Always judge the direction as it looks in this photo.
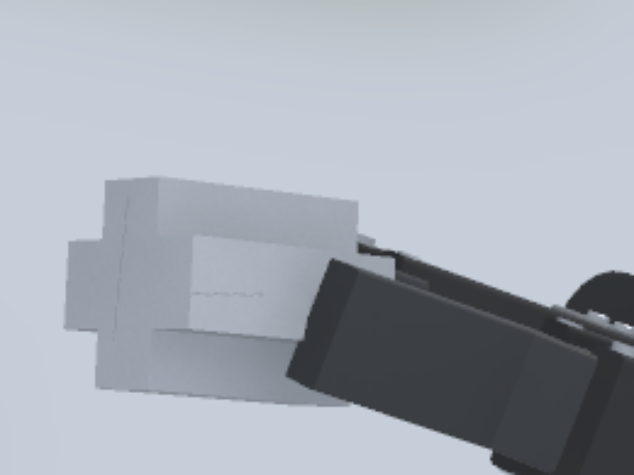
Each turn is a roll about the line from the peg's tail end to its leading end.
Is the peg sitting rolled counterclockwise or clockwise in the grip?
Counterclockwise
